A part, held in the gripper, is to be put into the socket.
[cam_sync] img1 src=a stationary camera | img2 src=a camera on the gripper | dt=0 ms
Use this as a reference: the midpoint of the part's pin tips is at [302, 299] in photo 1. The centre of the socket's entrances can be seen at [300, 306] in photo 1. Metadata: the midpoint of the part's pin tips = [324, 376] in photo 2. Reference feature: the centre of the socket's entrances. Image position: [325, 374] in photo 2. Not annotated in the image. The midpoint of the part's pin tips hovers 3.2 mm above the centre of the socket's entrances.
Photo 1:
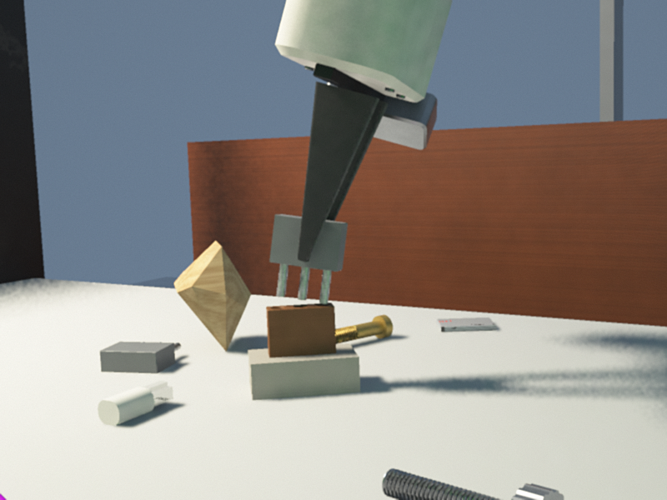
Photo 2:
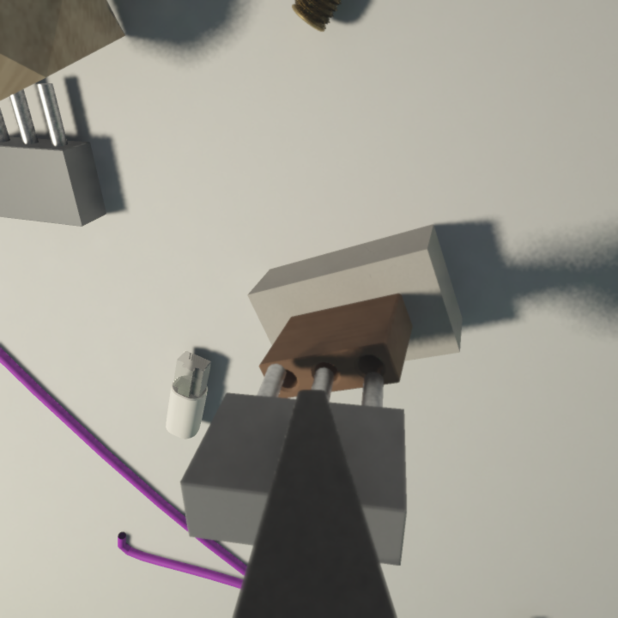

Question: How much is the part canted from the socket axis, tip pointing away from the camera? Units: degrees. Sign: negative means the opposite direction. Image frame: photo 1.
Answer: -1
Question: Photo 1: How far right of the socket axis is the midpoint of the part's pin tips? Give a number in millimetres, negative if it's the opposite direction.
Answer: 1.1
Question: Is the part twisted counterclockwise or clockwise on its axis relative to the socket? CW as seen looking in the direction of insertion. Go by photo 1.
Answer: clockwise
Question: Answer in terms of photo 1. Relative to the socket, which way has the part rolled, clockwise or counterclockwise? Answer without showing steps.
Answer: clockwise
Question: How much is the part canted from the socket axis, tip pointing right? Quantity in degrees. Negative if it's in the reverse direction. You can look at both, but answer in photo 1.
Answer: -9
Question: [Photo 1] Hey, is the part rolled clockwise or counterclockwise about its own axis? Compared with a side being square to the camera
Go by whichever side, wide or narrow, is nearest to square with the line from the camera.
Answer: clockwise
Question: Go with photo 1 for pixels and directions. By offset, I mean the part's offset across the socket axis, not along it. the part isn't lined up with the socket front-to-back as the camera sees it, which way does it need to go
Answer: forward, toward the camera
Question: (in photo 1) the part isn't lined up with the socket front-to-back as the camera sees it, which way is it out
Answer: back, away from the camera
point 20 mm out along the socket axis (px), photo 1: [298, 269]
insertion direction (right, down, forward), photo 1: [0.04, 0.99, 0.11]
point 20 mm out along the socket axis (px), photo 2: [301, 428]
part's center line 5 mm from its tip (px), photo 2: [321, 387]
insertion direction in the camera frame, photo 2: [0.30, -0.48, 0.83]
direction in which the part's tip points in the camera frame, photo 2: [0.16, -0.44, 0.89]
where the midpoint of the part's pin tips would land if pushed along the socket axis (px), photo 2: [327, 368]
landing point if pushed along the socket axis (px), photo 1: [302, 305]
